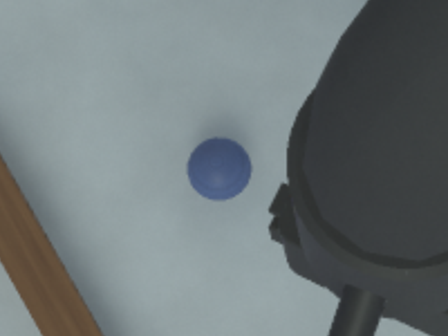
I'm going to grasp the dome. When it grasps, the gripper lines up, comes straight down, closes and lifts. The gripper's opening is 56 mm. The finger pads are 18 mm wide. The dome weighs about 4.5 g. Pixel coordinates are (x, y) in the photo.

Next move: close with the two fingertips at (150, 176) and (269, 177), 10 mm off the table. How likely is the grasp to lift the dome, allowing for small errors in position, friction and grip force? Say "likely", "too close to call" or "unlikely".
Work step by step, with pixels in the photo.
Way in: clear.
The fingers overlap it by 5 mm from their tips.
They meet a corner or a slope.
That's too steep for friction to hold.
Answer: unlikely
